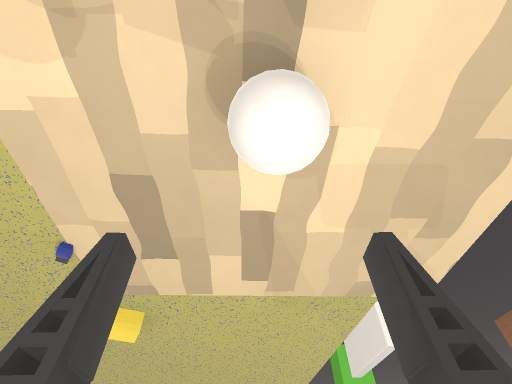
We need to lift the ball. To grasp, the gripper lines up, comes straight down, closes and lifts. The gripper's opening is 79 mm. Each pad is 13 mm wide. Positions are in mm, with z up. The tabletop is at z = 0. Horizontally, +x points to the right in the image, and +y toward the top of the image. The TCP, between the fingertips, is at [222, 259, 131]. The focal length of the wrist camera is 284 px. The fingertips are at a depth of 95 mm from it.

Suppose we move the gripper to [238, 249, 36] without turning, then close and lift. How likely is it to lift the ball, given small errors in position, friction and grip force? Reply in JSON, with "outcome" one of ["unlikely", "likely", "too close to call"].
{"outcome": "likely"}

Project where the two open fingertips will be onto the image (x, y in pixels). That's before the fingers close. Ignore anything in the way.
[211, 129] and [341, 130]
